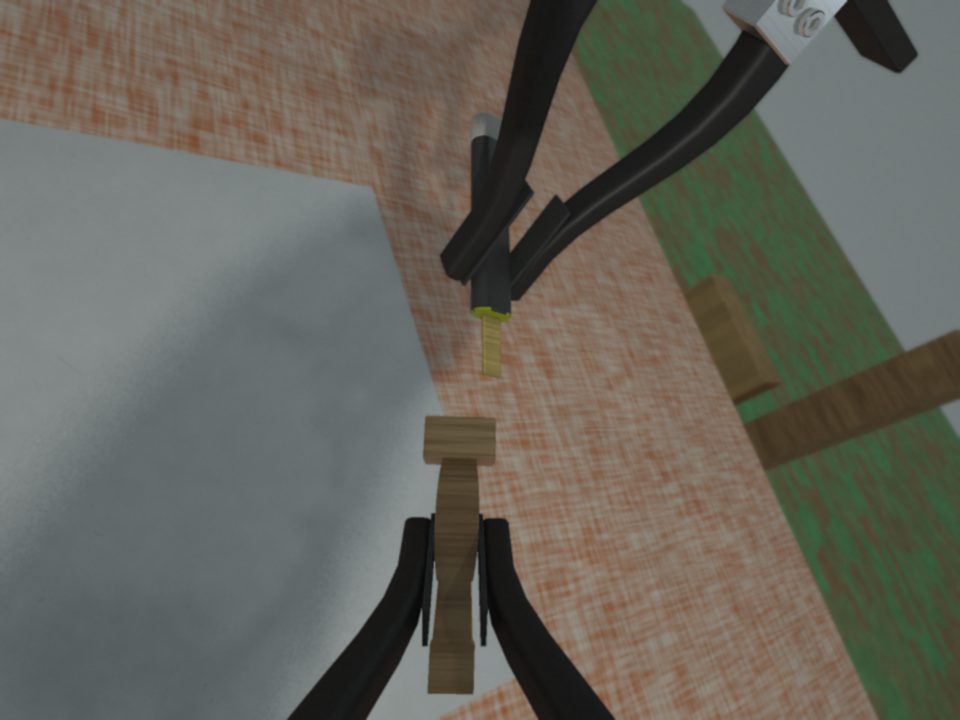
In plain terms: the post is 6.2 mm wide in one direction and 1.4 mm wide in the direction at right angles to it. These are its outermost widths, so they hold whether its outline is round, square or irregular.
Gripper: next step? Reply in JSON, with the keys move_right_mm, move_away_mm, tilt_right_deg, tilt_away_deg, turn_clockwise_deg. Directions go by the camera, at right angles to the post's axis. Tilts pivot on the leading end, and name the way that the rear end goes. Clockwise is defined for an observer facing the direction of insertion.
{"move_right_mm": 8.3, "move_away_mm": -0.2, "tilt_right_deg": 2, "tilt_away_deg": 1, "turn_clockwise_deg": 34}
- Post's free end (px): [491, 376]
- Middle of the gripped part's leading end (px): [460, 421]
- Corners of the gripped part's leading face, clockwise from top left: [425, 414], [496, 417], [493, 428], [427, 426]
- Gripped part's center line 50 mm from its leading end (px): [452, 631]
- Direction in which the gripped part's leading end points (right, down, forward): [0.02, -0.94, 0.33]
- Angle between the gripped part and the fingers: 51.4°
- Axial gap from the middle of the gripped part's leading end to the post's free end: 12 mm
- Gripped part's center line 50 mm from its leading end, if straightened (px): [458, 631]
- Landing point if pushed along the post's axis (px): [461, 376]
